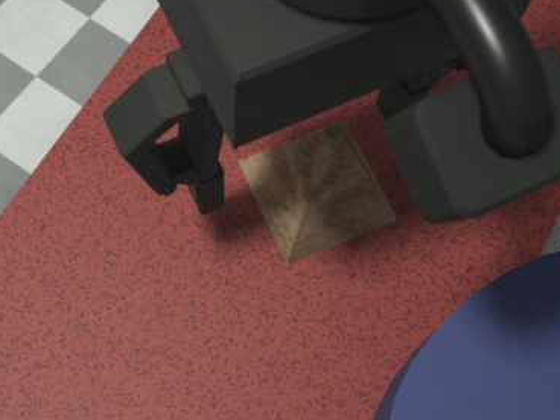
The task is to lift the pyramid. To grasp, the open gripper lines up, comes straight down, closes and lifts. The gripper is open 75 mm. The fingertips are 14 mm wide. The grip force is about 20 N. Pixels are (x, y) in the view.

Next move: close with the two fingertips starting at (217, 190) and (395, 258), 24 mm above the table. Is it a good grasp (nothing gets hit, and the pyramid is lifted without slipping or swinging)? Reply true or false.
false
